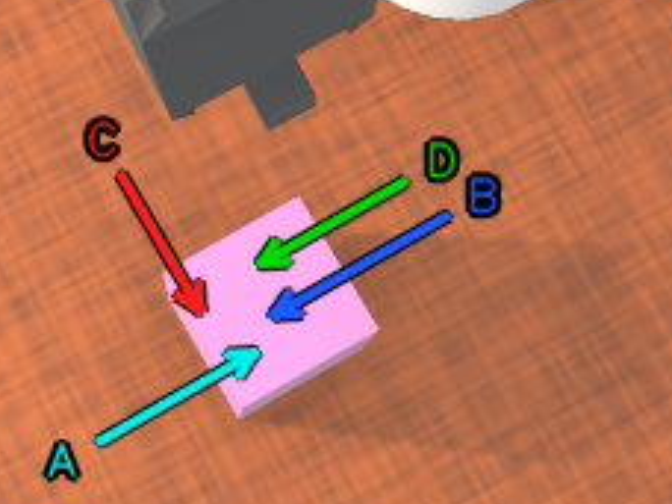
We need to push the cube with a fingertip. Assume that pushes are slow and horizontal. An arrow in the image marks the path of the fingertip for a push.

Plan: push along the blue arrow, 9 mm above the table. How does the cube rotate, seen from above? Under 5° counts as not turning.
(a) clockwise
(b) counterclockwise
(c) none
c
